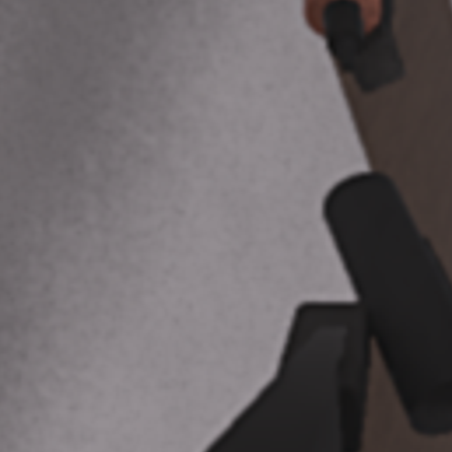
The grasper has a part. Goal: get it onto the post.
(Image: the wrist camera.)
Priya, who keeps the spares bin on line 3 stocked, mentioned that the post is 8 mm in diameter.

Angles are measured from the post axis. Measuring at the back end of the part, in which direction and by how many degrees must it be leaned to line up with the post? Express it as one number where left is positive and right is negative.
+14°
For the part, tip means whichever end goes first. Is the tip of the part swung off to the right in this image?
No.
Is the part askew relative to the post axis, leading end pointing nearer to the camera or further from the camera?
further
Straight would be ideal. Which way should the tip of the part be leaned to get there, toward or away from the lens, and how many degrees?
Toward the lens, 5°
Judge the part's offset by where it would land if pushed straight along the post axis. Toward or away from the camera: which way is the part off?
Away from the camera
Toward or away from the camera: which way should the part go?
Toward the camera
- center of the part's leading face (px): [359, 201]
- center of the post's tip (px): [347, 67]
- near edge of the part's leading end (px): [355, 171]
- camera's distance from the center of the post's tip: 16.9 cm
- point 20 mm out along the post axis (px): [354, 146]
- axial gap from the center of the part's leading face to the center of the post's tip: 29.8 mm
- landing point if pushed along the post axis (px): [347, 78]
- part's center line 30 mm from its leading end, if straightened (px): [375, 361]
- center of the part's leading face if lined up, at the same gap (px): [359, 190]
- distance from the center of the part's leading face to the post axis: 2.6 mm
